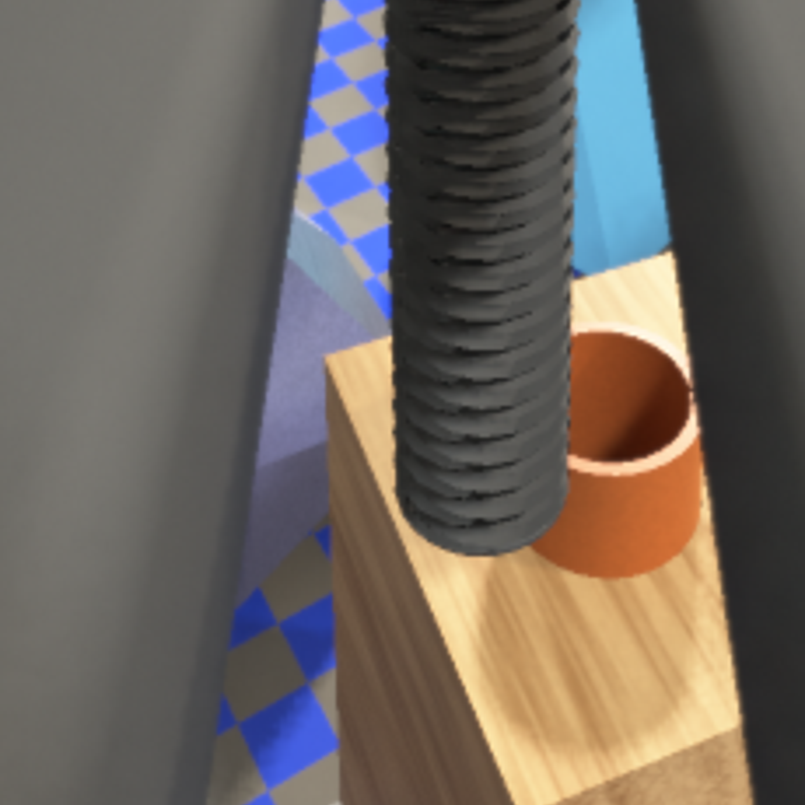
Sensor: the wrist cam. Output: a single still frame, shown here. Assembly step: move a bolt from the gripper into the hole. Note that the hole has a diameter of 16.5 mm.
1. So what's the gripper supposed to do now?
Shift the bolt 11.5 mm to the right and 13.6 mm further from the camera. Then push it straight in.
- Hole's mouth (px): [606, 393]
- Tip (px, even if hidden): [481, 486]
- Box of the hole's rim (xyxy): [521, 330, 691, 463]
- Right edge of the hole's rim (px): [691, 397]
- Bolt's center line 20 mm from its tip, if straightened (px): [481, 304]
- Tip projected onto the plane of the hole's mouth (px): [481, 506]
